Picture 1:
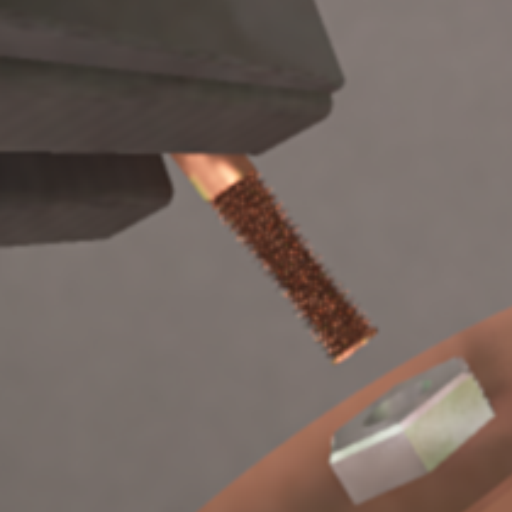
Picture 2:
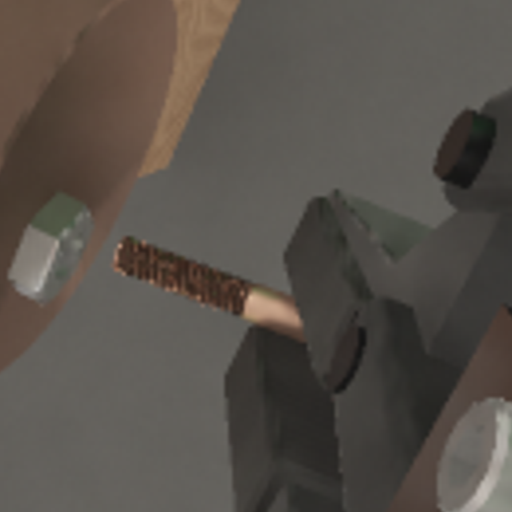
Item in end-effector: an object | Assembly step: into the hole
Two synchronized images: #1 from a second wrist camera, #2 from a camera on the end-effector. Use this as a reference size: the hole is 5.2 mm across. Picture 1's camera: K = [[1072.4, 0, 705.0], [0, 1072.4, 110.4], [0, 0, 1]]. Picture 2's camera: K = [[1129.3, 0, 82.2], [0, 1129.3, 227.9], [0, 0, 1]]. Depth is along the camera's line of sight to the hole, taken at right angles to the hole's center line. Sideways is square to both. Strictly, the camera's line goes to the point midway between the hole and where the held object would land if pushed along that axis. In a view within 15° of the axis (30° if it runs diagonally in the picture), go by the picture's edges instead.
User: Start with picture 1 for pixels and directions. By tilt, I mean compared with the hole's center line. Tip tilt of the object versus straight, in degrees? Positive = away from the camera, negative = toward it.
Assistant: -5°
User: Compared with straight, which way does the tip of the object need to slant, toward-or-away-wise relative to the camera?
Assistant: Away from the camera
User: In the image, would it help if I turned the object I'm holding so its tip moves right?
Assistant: No
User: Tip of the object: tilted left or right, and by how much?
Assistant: Right by 6°
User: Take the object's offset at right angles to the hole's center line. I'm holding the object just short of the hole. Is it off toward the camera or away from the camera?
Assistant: It's off away from the camera.
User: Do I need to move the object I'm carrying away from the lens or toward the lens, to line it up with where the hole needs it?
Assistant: I need to move it toward the lens.
